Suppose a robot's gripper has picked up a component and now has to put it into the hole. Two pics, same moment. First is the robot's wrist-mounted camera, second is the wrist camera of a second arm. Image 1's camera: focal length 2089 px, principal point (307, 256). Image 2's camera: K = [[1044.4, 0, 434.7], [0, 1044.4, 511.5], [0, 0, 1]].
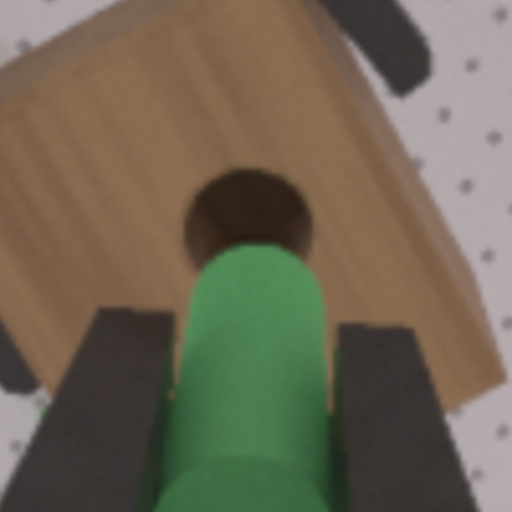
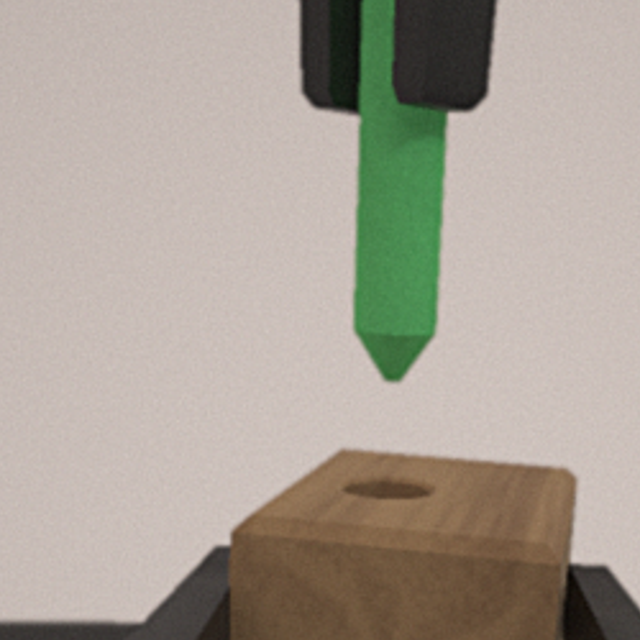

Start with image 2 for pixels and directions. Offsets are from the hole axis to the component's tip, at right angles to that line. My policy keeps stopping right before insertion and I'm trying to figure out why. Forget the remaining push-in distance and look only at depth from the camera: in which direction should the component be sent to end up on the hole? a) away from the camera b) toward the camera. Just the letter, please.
b
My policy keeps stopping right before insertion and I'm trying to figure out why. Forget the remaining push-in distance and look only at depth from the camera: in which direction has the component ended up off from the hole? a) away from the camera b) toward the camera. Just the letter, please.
a
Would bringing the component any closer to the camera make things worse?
No
